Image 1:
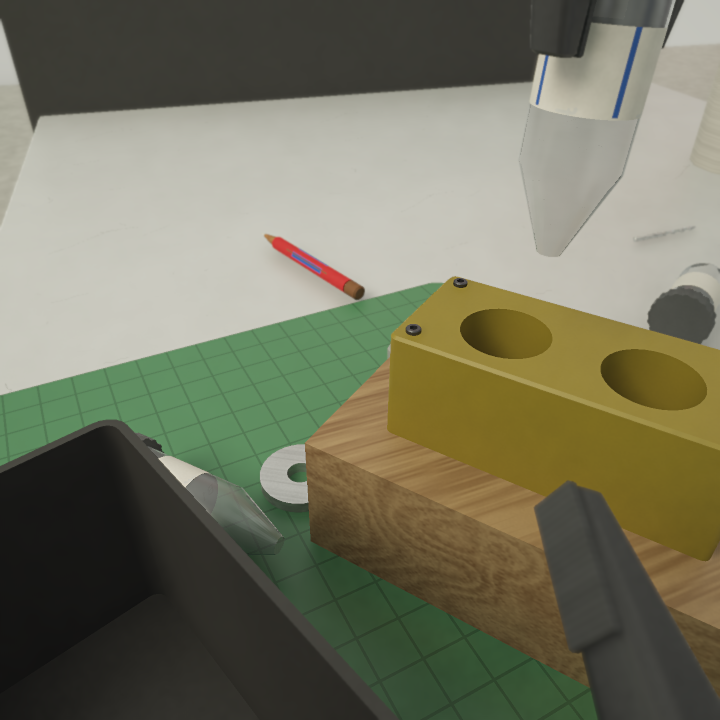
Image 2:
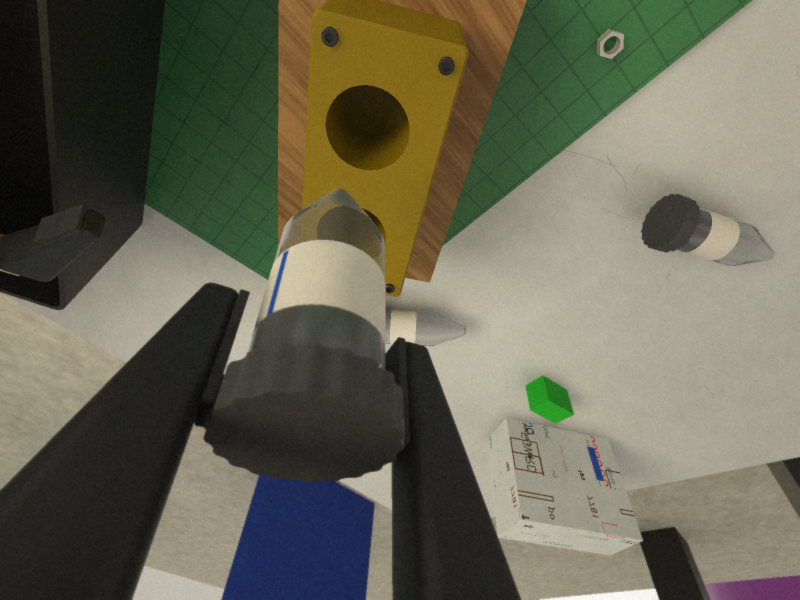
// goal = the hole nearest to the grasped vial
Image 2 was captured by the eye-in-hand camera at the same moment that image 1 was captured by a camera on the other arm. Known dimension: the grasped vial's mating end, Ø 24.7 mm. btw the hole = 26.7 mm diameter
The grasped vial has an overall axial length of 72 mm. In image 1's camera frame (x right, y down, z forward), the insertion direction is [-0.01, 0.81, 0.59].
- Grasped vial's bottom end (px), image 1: (548, 252)
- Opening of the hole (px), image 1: (505, 332)
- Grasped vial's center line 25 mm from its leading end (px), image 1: (573, 153)
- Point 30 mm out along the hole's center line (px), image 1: (521, 238)
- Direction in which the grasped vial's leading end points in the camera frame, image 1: [-0.07, 0.84, 0.54]
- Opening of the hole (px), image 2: (367, 130)
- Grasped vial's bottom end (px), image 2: (340, 198)
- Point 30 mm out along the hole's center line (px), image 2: (355, 174)
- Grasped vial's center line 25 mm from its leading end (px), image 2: (332, 255)
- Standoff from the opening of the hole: 29 mm
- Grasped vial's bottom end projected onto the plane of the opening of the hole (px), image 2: (354, 153)
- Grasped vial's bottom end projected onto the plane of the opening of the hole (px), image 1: (529, 346)
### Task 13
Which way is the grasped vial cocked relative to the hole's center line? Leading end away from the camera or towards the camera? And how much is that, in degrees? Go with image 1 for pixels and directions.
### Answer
4° towards
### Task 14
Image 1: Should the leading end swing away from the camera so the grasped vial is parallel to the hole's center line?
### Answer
Yes
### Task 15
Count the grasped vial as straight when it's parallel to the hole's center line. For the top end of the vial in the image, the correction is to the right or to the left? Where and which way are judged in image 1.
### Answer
left
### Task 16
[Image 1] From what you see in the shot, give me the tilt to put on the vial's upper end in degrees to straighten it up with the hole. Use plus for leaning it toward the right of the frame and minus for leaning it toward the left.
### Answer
-3°
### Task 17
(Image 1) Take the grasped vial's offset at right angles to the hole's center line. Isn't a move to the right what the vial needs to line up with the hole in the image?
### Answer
No
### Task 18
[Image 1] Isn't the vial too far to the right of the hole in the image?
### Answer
Yes
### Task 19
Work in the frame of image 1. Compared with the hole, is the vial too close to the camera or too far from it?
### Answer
Too close
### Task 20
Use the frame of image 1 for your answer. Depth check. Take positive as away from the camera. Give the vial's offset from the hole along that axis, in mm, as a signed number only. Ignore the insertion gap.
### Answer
-5
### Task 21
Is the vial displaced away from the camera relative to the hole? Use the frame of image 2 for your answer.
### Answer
Yes
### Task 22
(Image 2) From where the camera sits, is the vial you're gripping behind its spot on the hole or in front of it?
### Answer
Behind
